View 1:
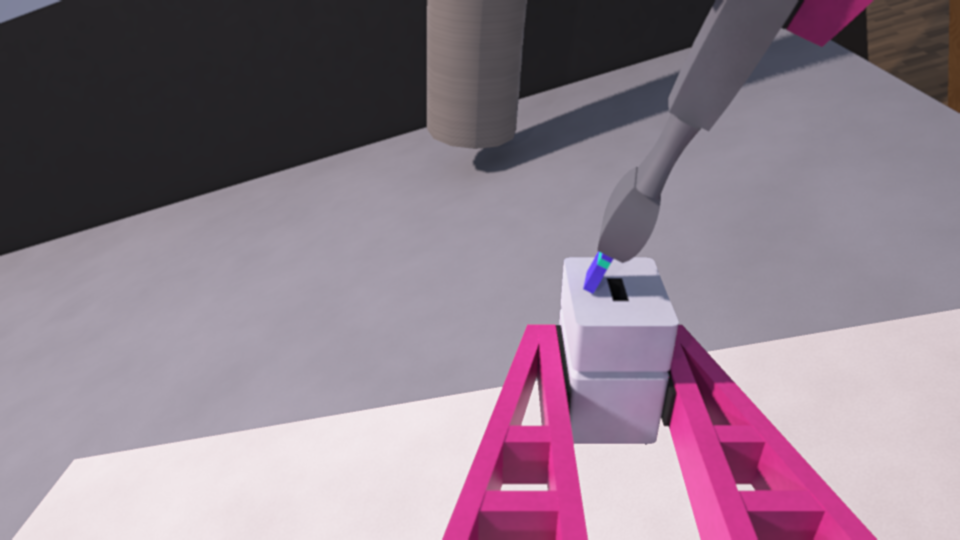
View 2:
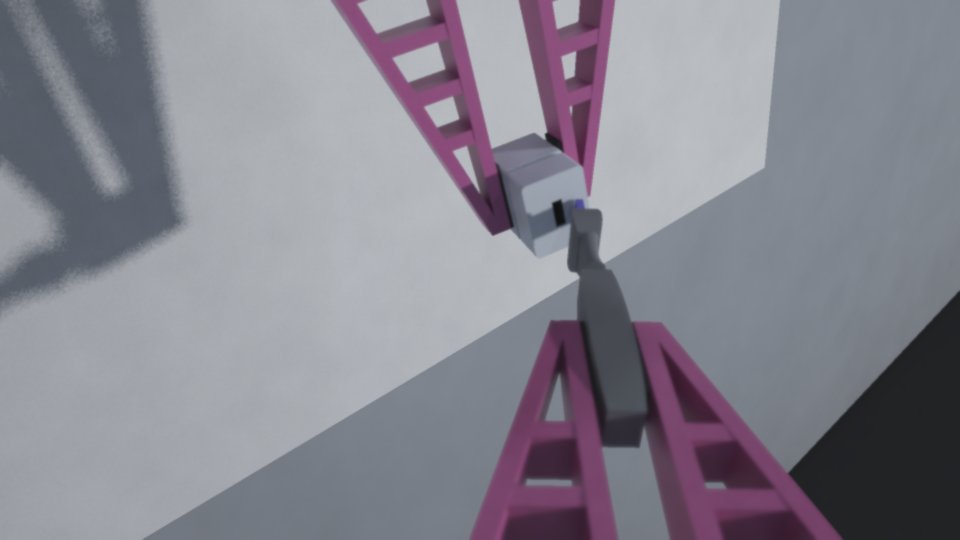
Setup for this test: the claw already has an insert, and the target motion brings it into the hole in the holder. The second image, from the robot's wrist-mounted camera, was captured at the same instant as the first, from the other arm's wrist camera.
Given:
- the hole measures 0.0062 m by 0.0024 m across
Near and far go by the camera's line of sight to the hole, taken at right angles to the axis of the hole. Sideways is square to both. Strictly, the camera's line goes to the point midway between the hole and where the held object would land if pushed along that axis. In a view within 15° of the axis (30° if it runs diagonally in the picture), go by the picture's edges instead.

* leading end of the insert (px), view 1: [589, 283]
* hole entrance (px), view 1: [617, 289]
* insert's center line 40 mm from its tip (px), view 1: [740, 23]
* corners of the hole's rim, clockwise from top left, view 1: [606, 277], [622, 277], [629, 301], [612, 301]
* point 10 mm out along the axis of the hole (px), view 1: [624, 229]
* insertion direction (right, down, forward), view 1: [0.00, 0.85, 0.53]
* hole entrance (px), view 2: [558, 213]
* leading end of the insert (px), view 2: [577, 209]
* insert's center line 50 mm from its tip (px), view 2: [611, 369]
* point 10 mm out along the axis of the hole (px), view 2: [581, 232]
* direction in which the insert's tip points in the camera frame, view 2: [0.01, -0.56, 0.83]
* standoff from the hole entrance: 0.6 mm
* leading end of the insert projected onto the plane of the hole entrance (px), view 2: [576, 208]
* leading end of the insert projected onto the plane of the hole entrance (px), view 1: [588, 286]
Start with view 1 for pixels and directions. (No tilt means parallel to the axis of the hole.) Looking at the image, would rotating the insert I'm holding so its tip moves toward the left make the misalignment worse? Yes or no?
Yes
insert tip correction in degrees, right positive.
22
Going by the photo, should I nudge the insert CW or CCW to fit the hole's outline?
Nudge it 14° CCW.
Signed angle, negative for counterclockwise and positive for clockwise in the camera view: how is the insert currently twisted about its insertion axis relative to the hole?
14°
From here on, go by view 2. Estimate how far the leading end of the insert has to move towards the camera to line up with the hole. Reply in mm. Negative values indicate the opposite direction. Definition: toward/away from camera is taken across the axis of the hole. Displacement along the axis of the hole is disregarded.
2.7
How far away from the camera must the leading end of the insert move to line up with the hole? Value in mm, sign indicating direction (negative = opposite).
-2.7
